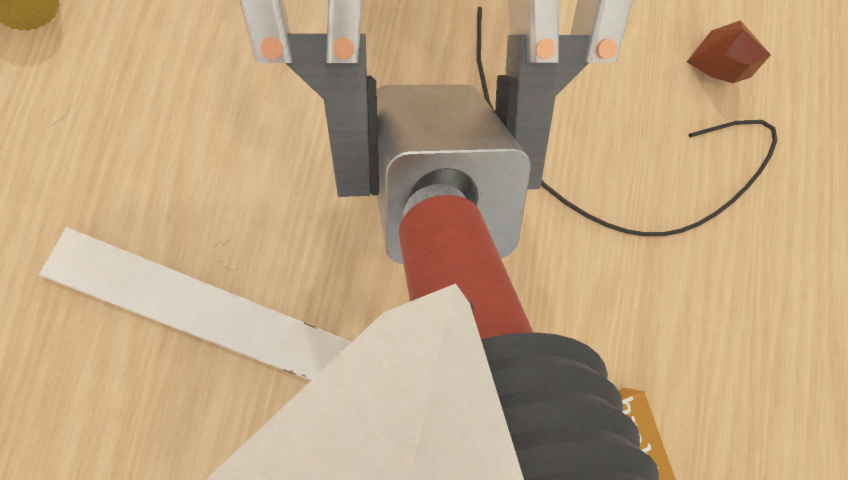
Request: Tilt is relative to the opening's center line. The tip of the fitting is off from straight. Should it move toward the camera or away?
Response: away
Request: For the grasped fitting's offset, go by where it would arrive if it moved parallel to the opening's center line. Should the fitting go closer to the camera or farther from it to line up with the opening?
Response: Closer
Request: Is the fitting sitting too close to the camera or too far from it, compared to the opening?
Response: Too far
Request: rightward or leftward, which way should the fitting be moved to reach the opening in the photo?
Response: rightward
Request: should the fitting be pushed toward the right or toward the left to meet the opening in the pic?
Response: toward the right
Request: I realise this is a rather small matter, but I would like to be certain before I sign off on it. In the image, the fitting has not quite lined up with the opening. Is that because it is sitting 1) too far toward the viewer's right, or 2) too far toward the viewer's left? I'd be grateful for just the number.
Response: 2
